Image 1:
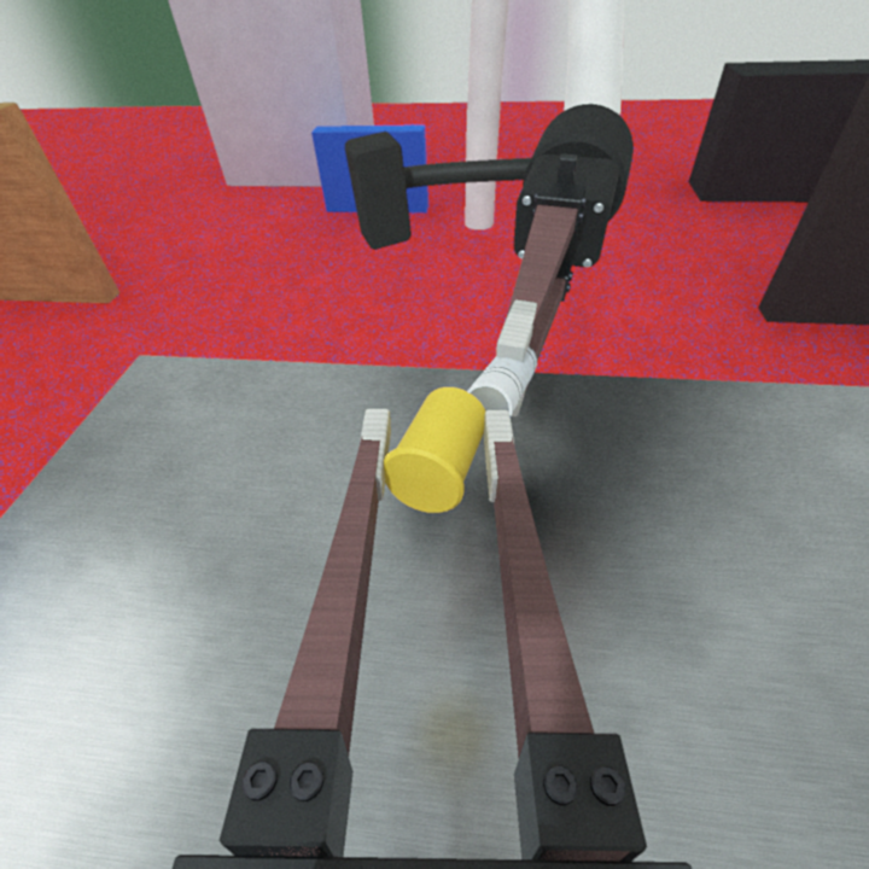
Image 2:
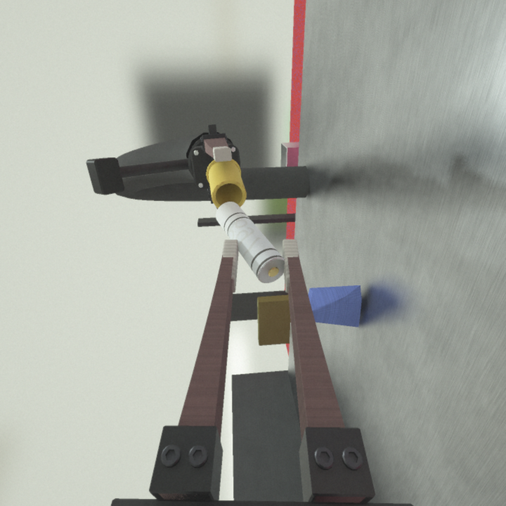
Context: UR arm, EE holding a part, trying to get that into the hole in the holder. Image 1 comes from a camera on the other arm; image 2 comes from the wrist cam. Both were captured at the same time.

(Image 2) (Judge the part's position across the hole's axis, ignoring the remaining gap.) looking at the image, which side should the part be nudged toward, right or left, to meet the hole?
right
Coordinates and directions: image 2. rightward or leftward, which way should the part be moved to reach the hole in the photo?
rightward
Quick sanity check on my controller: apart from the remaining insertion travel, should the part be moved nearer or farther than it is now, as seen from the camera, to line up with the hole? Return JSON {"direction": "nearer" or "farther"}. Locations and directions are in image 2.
{"direction": "nearer"}
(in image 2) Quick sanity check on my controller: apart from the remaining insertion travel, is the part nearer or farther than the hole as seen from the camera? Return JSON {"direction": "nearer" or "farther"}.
{"direction": "farther"}
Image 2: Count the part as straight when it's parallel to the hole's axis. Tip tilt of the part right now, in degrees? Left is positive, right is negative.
+16°
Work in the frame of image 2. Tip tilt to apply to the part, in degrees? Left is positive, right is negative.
-16°
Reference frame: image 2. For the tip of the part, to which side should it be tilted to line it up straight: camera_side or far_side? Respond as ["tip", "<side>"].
["tip", "far_side"]
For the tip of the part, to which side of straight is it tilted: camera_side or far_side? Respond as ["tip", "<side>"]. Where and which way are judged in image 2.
["tip", "camera_side"]
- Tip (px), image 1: [486, 408]
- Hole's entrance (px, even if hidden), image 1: [455, 414]
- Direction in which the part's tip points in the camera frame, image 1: [-0.32, 0.39, -0.87]
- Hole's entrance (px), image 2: [229, 196]
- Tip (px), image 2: [227, 213]
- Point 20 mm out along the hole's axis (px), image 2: [233, 212]
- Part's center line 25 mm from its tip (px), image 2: [242, 232]
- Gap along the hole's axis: 4.5 mm
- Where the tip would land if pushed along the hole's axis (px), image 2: [227, 209]
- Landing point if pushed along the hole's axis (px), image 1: [483, 415]
